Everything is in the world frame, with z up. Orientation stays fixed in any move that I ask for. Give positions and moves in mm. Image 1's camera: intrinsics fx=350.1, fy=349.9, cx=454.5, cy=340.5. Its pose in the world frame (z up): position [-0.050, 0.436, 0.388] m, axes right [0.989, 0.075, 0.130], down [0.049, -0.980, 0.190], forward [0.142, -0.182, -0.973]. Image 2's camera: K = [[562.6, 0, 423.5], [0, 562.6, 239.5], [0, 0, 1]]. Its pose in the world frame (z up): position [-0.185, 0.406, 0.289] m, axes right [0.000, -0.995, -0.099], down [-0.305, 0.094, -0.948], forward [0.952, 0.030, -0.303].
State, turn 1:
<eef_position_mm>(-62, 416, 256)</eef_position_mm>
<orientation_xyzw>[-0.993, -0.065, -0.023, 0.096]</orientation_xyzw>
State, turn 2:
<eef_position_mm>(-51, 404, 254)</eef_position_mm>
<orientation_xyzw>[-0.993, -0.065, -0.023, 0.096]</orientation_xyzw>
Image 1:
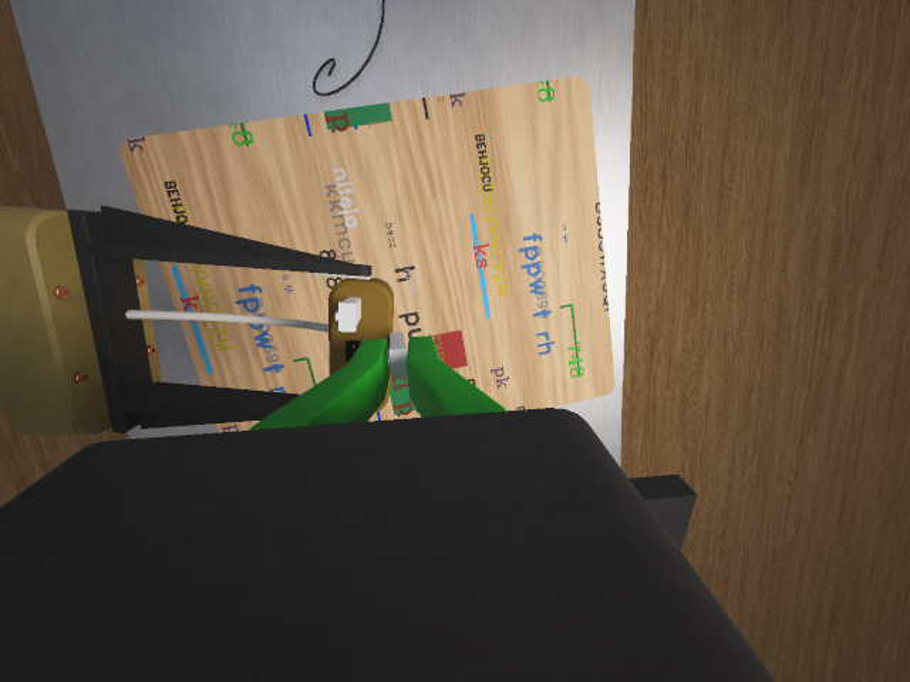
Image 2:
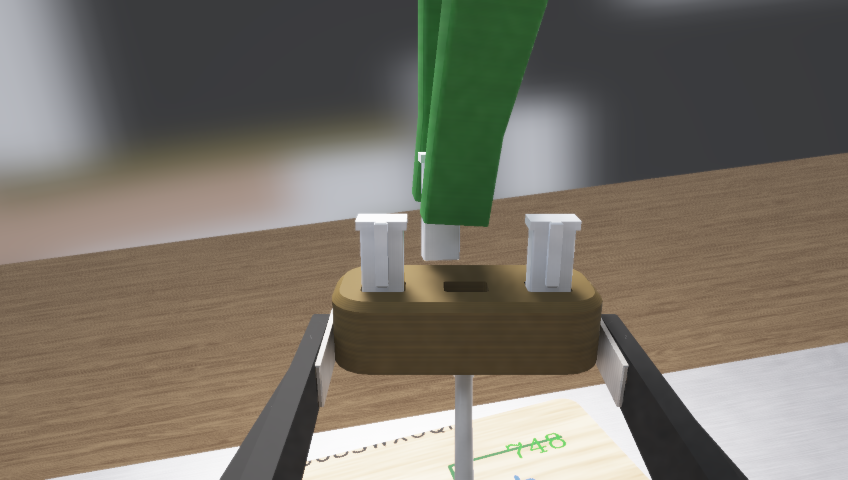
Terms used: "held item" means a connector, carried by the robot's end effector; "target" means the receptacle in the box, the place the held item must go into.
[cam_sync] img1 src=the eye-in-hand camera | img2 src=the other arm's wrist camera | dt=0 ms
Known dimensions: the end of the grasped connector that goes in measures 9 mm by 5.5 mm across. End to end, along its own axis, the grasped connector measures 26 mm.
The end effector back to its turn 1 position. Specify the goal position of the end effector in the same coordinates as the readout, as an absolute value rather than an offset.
(-62, 416, 256)
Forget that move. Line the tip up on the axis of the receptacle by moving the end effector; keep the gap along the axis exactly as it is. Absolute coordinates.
(-69, 399, 254)
